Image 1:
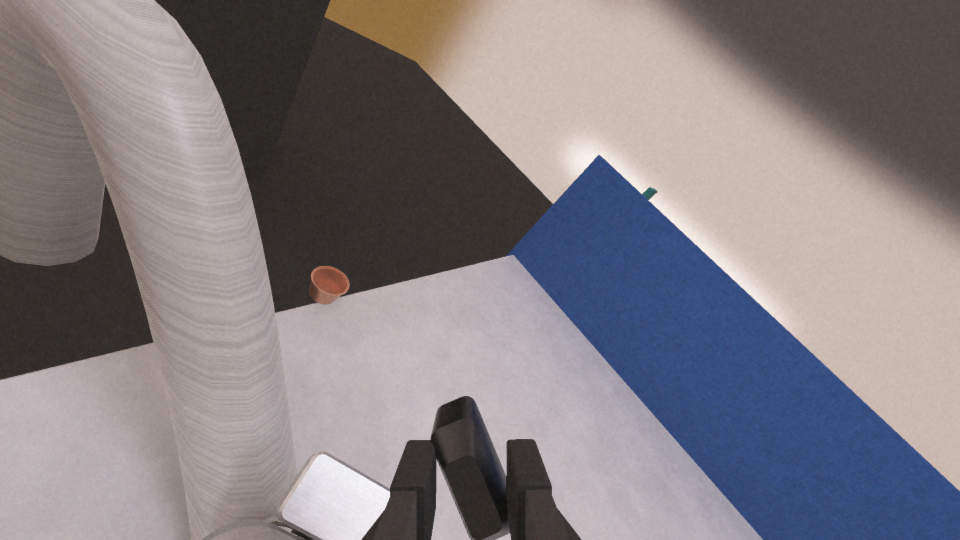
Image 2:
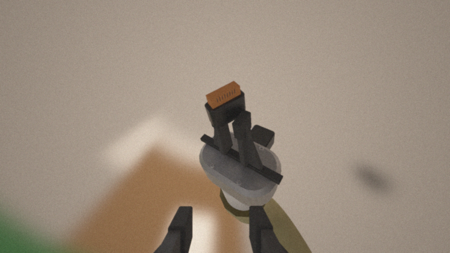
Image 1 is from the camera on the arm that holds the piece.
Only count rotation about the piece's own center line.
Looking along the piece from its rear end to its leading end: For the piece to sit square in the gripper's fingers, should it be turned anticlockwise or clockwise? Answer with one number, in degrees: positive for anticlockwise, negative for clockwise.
-23
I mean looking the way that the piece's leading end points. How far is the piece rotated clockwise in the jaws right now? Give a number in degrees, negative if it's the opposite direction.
-23
